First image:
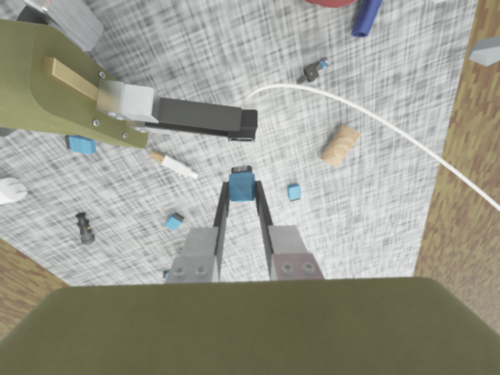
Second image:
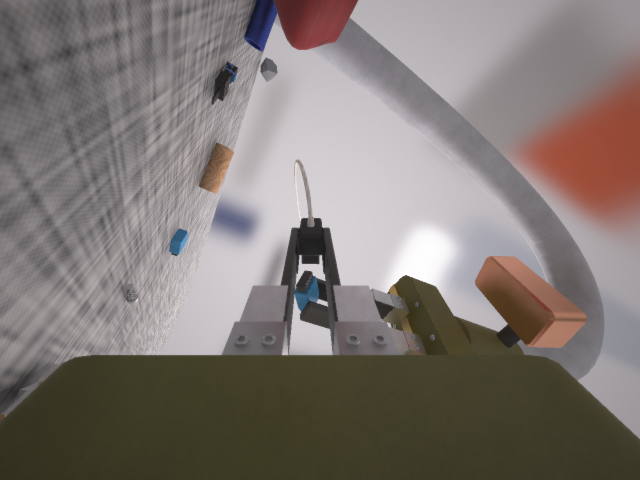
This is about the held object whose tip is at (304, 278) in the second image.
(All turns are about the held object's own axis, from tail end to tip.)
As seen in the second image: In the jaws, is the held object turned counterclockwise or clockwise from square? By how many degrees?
21° clockwise
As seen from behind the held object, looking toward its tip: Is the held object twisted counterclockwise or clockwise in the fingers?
counterclockwise
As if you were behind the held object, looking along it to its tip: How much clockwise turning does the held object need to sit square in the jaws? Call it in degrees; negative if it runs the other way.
21
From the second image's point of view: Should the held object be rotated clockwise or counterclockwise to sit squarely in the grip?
counterclockwise
